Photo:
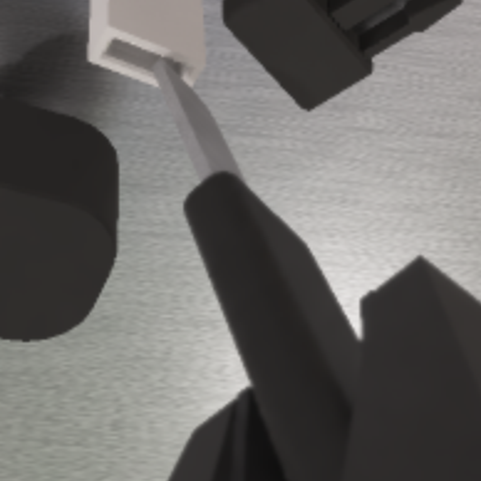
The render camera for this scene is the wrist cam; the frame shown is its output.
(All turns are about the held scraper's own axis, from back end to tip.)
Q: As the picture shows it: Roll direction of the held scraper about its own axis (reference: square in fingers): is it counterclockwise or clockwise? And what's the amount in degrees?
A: Clockwise, 8°
